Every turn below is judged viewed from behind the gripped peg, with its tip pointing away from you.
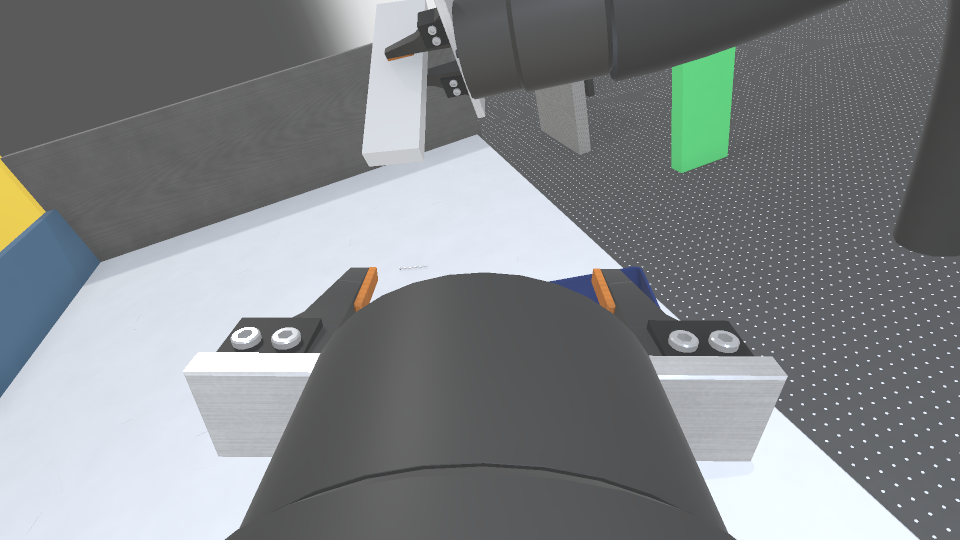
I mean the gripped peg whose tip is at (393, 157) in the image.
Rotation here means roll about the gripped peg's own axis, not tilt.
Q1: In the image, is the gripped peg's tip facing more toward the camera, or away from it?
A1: Toward

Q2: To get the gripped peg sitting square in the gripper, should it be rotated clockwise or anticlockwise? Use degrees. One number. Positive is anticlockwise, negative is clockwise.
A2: -7

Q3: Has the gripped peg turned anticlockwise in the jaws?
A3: Yes
